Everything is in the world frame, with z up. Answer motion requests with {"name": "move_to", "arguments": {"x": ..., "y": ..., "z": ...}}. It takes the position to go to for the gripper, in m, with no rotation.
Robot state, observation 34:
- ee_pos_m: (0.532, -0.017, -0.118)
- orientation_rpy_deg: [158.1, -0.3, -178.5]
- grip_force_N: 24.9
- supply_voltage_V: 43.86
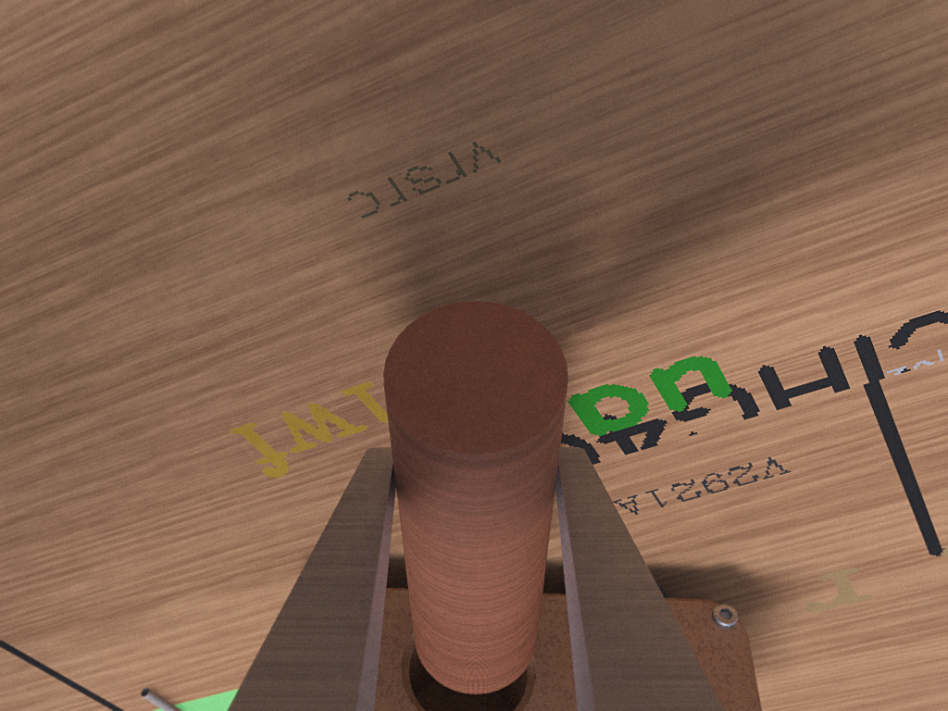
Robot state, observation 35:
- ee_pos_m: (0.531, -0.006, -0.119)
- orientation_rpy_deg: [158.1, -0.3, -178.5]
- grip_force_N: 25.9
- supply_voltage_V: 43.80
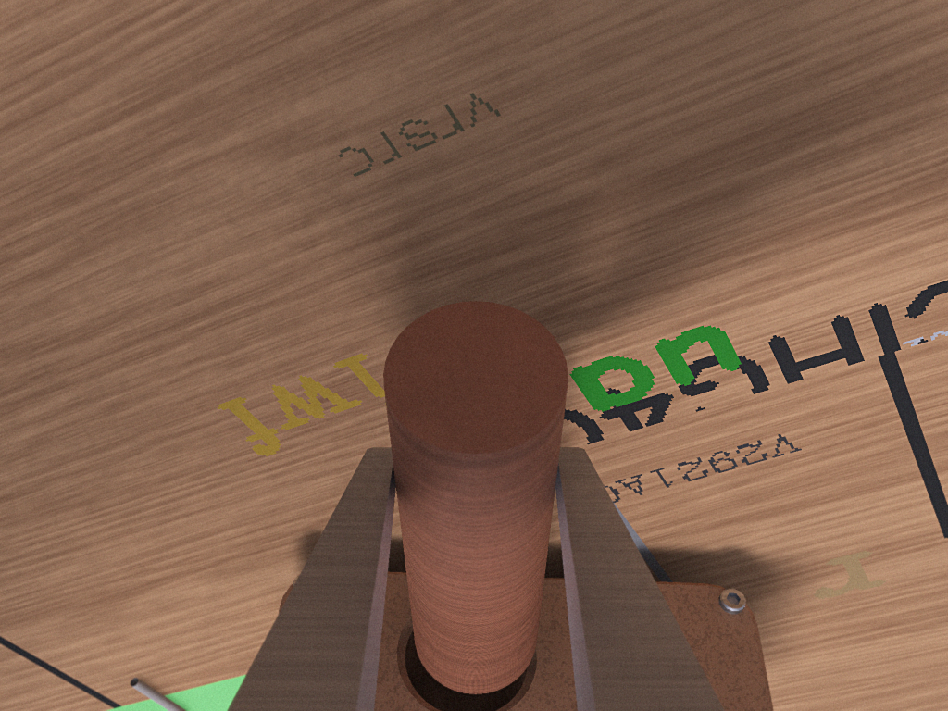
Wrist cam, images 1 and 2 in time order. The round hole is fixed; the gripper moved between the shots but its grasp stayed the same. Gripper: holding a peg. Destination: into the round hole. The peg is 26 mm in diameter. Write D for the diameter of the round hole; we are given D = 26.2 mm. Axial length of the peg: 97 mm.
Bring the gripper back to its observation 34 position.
{"name": "move_to", "arguments": {"x": 0.532, "y": -0.017, "z": -0.118}}
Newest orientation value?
[158.1, -0.3, -178.5]
